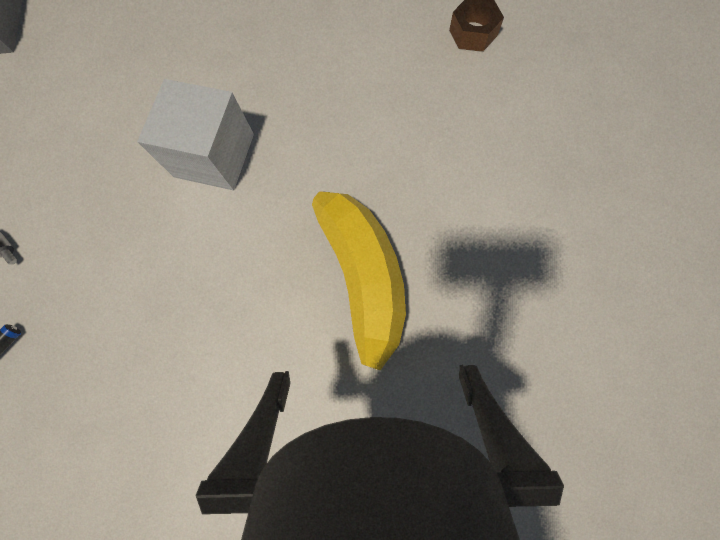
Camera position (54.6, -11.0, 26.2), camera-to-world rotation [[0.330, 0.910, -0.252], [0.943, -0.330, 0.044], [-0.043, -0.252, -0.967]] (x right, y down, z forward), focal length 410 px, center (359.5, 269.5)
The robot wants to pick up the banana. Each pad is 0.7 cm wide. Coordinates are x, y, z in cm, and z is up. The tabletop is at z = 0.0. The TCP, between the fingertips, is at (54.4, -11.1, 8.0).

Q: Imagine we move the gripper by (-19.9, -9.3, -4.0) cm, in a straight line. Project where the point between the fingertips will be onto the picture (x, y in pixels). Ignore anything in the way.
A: (132, 121)

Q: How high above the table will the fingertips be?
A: 4.0 cm

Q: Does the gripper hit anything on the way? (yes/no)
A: yes
